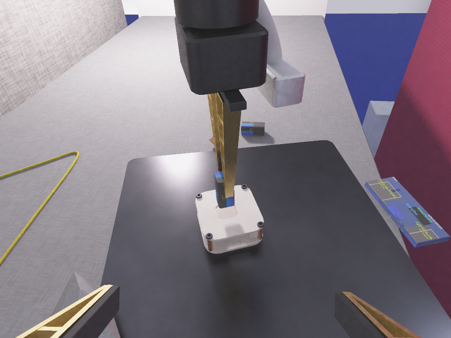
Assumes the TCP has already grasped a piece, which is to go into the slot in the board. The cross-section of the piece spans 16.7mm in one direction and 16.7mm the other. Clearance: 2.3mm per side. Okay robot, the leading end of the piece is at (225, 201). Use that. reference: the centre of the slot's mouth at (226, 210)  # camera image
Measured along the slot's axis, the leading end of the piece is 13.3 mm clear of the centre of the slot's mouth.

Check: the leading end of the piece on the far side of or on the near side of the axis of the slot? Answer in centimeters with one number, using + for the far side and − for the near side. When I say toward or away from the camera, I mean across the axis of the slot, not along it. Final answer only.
0.05

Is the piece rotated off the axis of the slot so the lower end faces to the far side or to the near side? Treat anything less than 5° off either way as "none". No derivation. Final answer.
none
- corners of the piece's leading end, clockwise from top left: (216, 197), (230, 194), (234, 205), (219, 208)
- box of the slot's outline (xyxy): [214, 201, 238, 220]
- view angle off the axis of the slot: 42°
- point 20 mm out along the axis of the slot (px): (225, 197)
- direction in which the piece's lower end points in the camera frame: [0.04, 0.76, 0.65]
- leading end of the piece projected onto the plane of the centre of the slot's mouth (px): (225, 210)
